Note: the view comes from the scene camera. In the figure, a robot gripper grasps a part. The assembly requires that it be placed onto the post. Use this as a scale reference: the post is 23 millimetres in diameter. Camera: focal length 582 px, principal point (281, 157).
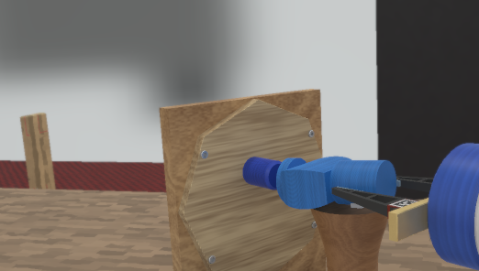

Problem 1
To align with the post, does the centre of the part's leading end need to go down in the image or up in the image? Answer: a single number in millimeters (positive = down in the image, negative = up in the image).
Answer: -1.7
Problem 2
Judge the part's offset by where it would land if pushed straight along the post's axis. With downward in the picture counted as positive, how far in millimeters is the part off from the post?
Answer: +1.7 mm
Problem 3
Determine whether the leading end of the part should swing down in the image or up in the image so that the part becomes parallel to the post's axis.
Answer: Up
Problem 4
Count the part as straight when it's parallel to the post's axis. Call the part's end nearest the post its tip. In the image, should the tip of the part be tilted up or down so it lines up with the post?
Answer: up
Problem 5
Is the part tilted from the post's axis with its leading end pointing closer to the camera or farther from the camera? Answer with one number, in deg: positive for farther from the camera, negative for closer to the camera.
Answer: -10
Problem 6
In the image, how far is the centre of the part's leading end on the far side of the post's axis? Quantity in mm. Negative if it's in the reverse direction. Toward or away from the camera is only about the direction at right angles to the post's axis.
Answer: 0.7
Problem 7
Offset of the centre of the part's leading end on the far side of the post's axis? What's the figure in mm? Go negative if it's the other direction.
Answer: 0.7
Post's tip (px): (277, 175)
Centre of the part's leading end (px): (289, 180)
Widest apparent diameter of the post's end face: 25 px
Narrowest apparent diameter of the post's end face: 18 px
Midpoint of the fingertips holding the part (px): (354, 184)
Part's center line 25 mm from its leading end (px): (317, 181)
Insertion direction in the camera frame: [-0.66, -0.12, 0.74]
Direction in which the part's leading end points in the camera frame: [-0.81, 0.00, 0.59]
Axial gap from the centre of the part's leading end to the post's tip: 13.0 mm
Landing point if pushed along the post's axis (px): (278, 178)
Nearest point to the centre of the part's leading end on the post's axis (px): (289, 178)
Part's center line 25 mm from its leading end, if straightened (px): (312, 185)
